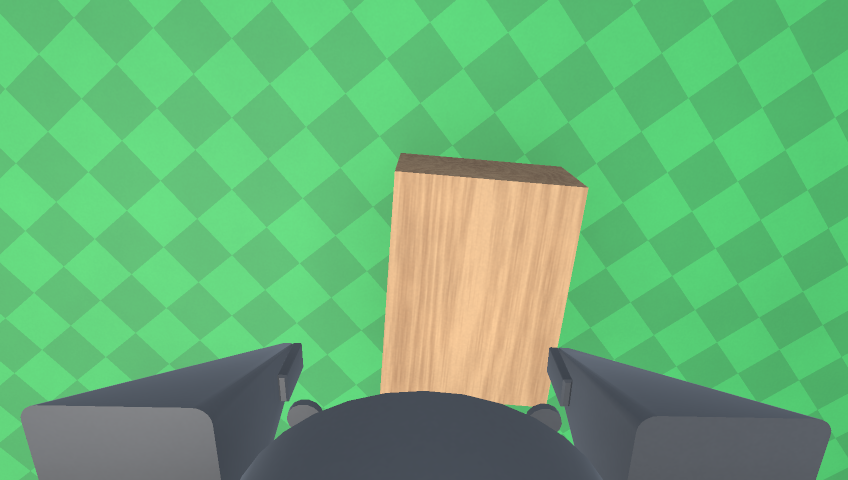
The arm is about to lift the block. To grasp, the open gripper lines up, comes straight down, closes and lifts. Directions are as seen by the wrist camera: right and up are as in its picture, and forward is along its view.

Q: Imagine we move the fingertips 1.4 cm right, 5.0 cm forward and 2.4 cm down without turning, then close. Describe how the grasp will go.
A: It slips out as the fingers close.

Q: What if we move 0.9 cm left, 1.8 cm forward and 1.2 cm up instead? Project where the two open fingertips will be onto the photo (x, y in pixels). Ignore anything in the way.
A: (286, 297) and (501, 300)

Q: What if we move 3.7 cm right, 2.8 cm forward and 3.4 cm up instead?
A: (444, 224) and (645, 227)
